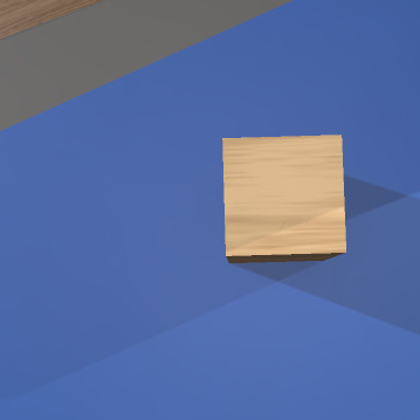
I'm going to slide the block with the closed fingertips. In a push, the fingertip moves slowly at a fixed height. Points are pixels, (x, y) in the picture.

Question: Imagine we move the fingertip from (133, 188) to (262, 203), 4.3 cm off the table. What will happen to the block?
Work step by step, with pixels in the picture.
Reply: In the picture, it goes mostly right.
The center of mass is at (279, 206).
The push's line passes through the center of mass.
Pushing right, through the center of mass, slides it with almost no turn.
Answer: It slides along with almost no turn.
